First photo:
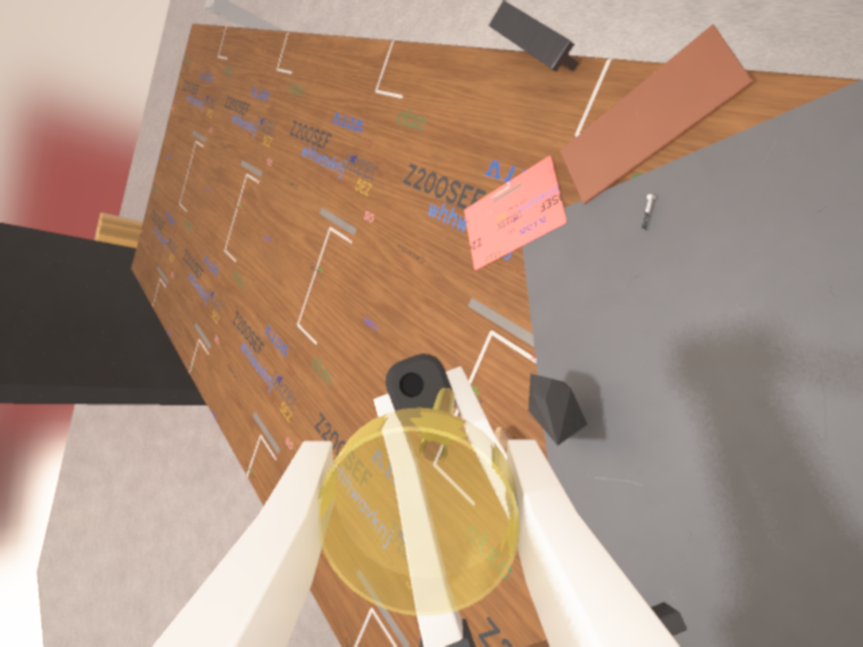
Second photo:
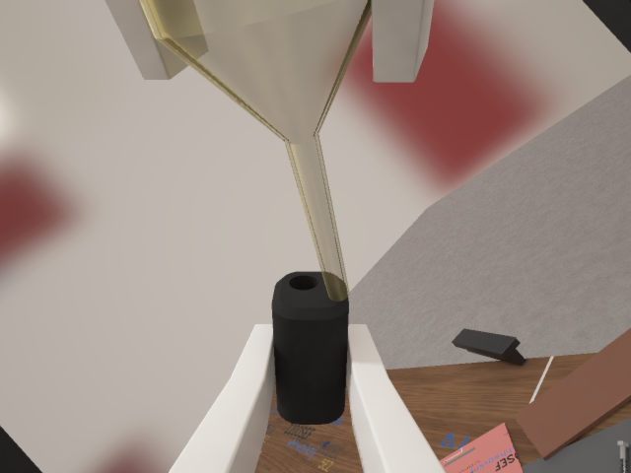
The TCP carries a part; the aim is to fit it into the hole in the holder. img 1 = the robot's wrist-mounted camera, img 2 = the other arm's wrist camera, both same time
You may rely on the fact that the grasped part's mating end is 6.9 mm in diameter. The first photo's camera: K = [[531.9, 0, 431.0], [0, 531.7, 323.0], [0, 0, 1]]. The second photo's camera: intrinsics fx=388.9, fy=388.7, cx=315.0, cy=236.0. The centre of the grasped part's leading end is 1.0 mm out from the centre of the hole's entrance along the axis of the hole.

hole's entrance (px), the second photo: (303, 282)
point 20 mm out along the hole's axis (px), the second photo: (302, 215)

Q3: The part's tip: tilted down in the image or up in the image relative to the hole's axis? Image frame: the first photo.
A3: up
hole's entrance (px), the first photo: (411, 384)
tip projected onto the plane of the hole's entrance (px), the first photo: (446, 396)
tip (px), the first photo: (446, 396)
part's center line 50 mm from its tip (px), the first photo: (430, 462)

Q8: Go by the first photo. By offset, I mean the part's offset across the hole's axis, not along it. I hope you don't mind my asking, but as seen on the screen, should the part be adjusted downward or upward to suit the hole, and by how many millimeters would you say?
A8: Upward, 3.6 mm

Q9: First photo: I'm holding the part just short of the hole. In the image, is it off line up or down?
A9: down
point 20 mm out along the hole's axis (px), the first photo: (409, 385)
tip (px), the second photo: (338, 293)

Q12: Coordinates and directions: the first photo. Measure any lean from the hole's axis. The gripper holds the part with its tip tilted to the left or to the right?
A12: The tip is tilted to the right.
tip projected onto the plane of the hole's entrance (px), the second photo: (338, 296)
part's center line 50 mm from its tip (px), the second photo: (293, 104)

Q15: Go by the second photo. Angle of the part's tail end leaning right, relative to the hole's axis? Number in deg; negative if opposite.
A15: -12

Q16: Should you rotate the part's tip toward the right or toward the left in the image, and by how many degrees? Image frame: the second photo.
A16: Toward the left, 12°

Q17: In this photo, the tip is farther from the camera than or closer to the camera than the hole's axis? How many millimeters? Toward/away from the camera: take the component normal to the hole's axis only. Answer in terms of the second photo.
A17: closer, 7.3 mm

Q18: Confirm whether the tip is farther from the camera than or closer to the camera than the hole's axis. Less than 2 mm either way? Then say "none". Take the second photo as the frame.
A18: closer
